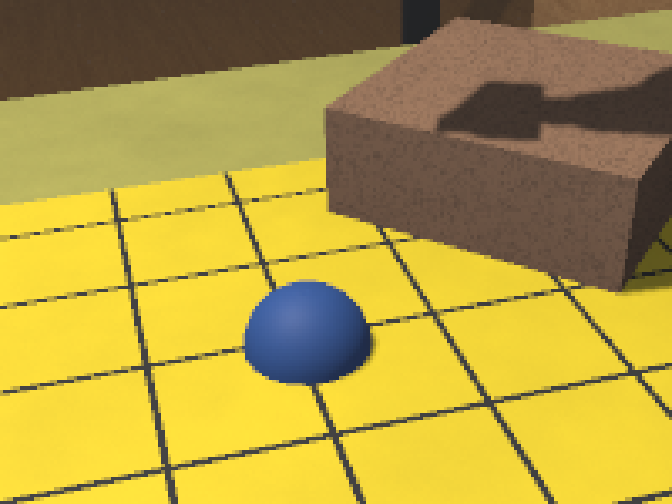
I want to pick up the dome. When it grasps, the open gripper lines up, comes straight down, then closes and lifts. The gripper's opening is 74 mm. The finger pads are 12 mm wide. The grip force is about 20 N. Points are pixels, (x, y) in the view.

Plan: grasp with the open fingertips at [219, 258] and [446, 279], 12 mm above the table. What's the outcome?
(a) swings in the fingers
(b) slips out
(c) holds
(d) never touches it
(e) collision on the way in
d
